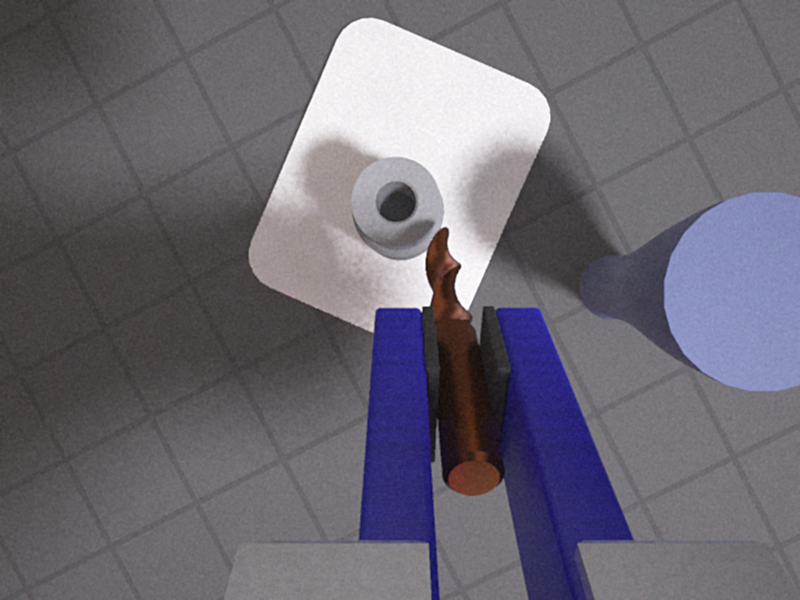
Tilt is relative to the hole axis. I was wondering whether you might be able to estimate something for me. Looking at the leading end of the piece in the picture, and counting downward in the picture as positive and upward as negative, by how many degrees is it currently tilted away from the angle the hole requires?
-29°
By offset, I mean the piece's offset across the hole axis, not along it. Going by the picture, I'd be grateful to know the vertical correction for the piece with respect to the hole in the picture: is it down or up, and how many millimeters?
Up, 10.5 mm
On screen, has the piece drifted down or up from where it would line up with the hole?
Down
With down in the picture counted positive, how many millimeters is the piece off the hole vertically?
10.5 mm
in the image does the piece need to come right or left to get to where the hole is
left
